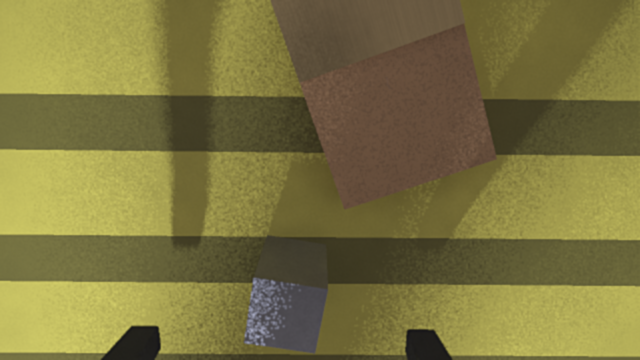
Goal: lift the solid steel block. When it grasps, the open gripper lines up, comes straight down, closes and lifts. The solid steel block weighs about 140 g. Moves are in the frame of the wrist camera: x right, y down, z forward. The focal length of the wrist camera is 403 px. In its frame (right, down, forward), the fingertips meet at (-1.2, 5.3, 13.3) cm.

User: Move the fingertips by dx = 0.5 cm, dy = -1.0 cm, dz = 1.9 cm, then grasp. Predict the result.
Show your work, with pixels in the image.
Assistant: Open fingertips: (192, 291) and (407, 294)
Their height above the table: 0.8 cm
Way in: clear.
The fingers overlap it by 2.5 cm from their tips.
Width at the pads: 2.3 cm
Once gripped, the pads press on it head-on.
Weight: about 140 g
Center of mass: (288, 289), 0.8 cm horizontally from the middle of where it's gripped
The pads can hold that.
Answer: It's held firmly, and lifts cleanly.
